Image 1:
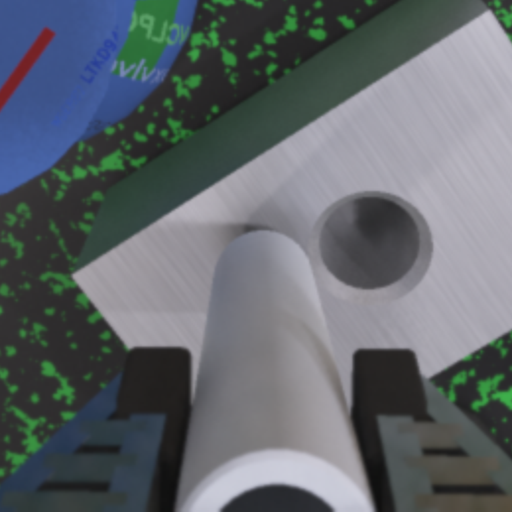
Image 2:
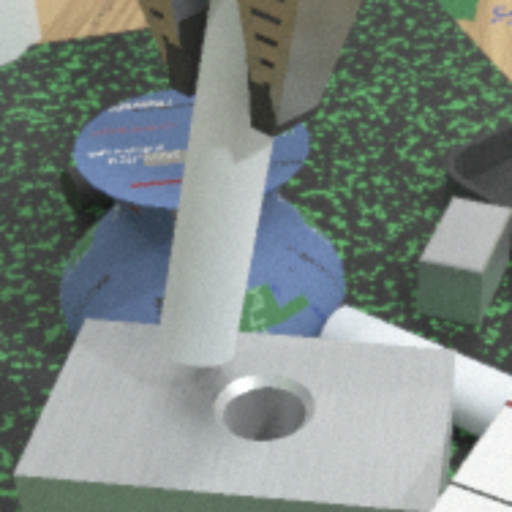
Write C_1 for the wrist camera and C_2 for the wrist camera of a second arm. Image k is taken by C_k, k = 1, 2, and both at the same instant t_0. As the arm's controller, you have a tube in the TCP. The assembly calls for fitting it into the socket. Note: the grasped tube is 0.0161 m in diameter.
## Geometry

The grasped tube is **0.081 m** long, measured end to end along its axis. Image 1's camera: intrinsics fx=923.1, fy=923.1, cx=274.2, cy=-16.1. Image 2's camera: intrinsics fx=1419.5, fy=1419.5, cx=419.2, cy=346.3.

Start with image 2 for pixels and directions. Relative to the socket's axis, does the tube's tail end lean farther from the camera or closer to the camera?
Farther

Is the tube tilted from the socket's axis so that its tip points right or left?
Left

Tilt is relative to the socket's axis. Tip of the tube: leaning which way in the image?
Left

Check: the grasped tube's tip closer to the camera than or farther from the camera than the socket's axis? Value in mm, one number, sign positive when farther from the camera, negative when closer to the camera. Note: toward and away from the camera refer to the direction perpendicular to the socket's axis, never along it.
12

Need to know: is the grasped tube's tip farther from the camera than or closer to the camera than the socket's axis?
Farther

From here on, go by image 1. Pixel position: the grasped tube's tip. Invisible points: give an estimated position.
(263, 280)

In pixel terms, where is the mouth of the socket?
(370, 249)

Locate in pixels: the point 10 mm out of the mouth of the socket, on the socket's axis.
(376, 279)

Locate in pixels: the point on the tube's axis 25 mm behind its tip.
(265, 329)

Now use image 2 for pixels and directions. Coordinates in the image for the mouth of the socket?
(264, 406)

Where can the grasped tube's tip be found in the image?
(195, 347)

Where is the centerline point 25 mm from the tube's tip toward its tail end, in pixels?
(214, 240)

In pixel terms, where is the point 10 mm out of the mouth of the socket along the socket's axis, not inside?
(262, 370)

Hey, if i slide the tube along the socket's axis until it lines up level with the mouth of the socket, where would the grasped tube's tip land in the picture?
(198, 374)

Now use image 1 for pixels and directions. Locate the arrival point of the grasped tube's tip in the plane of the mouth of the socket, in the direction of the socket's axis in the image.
(263, 258)
